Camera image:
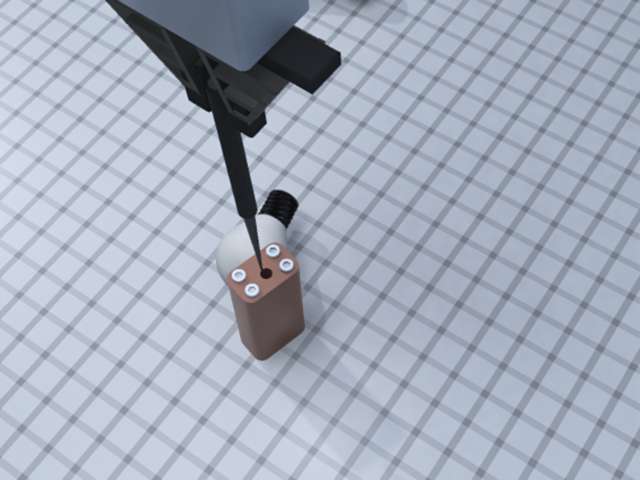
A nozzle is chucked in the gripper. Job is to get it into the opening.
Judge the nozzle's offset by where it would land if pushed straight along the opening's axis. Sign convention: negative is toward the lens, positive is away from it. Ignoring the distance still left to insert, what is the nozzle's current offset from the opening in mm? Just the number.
-1.6
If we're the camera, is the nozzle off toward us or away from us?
toward us
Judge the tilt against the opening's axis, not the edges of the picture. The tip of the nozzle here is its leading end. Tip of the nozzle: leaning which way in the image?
Right
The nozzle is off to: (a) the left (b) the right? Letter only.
a
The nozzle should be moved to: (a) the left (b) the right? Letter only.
b
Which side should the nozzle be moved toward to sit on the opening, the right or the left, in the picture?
right
